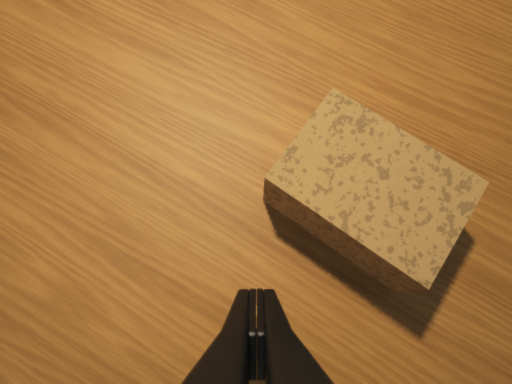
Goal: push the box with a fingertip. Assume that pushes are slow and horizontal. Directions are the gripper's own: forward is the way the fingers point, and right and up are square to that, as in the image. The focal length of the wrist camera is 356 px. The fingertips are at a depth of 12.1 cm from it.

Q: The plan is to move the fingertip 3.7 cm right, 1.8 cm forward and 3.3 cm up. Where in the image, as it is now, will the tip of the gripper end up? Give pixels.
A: (356, 199)

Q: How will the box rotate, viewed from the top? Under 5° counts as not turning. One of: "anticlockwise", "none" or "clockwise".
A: none
